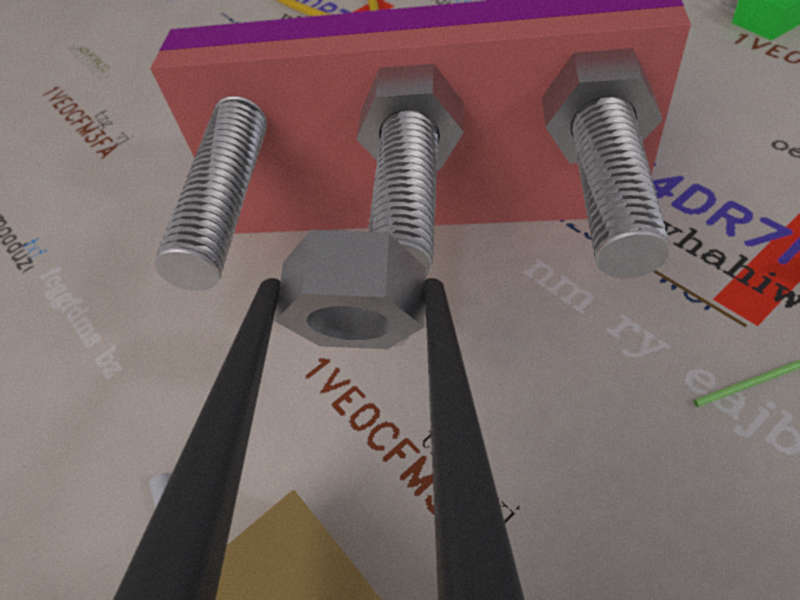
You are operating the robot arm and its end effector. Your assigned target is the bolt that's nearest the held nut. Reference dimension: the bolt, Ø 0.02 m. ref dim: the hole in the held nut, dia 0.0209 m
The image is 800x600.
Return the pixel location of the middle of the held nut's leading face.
(354, 263)

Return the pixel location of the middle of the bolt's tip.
(398, 265)

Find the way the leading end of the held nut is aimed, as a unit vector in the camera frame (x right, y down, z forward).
[0.05, -0.90, 0.43]

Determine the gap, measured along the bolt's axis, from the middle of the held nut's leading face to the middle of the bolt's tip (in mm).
11.0 mm

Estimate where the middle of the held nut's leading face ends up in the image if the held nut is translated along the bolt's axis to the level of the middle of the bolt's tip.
(358, 232)

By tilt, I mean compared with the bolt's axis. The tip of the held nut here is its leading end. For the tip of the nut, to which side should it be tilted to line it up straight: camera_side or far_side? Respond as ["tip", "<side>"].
["tip", "far_side"]

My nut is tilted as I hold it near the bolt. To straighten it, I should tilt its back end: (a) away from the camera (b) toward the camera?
b

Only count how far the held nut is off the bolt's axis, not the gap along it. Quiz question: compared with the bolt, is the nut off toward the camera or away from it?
Toward it

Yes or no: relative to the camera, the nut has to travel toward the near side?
No

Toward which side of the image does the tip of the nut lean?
Left

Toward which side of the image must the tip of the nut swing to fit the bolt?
Right

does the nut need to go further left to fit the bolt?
no

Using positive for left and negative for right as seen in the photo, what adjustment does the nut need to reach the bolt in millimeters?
-11.9 mm
